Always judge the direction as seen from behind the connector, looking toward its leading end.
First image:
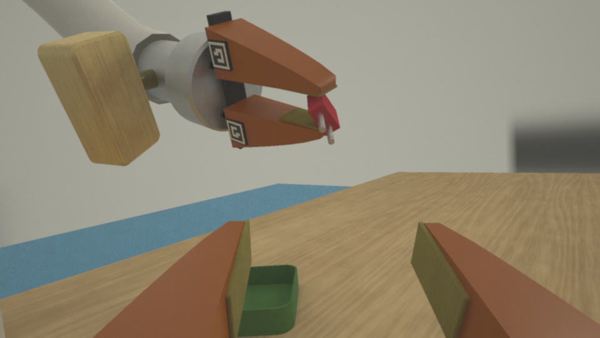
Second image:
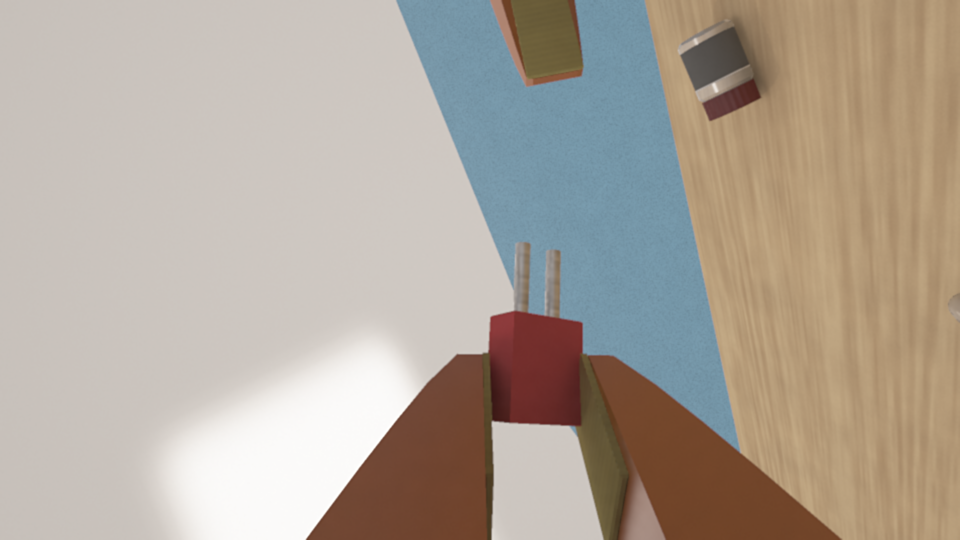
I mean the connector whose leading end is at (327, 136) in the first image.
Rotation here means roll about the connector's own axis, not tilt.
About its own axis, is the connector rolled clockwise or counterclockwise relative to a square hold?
clockwise
